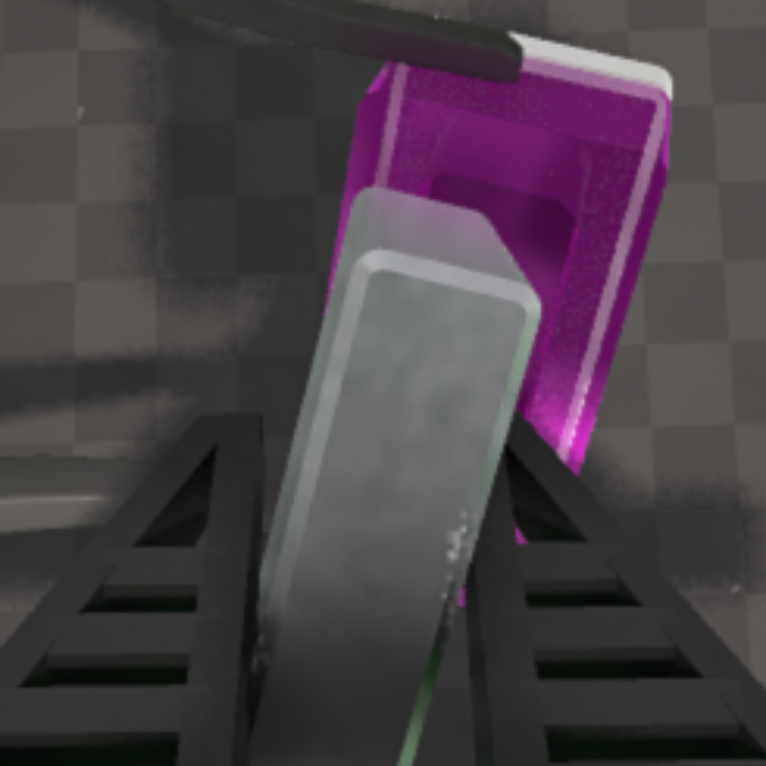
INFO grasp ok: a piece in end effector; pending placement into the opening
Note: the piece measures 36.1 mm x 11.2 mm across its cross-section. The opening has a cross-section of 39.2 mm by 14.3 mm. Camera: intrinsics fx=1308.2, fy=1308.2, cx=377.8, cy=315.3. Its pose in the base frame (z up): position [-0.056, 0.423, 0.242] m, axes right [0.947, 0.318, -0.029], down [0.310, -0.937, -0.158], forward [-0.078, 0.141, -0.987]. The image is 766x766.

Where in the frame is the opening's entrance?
(455, 381)
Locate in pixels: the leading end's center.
(371, 410)
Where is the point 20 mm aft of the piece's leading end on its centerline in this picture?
(374, 497)
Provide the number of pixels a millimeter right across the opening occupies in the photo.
11.2
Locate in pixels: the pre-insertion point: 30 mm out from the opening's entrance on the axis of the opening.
(388, 601)
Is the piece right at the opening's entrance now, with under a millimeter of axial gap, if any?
No
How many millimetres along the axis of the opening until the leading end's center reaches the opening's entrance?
11.4 mm
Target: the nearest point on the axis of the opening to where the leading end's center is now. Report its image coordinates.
(433, 453)
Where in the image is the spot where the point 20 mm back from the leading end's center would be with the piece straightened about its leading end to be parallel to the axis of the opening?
(309, 565)
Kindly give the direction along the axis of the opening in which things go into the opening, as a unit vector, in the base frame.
[-0.02, 0.63, -0.78]
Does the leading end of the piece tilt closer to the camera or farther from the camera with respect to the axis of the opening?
Farther
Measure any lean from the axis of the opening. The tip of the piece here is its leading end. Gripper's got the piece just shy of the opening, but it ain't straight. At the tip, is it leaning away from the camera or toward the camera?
Away
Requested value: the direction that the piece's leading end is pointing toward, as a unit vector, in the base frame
[-0.16, 0.34, -0.93]
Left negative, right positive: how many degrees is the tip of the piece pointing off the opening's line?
-8°
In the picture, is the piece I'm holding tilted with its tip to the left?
Yes
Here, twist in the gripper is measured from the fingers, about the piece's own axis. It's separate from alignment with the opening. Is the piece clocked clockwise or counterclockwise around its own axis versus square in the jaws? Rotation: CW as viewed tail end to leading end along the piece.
Clockwise
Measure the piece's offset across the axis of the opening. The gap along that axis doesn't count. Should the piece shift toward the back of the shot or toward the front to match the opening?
Toward the back
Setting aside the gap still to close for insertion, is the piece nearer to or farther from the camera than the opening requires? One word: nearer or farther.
nearer
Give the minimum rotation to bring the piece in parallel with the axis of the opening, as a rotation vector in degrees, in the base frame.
[19, -6, -6]
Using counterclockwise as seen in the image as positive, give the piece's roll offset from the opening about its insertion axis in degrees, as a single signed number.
-3
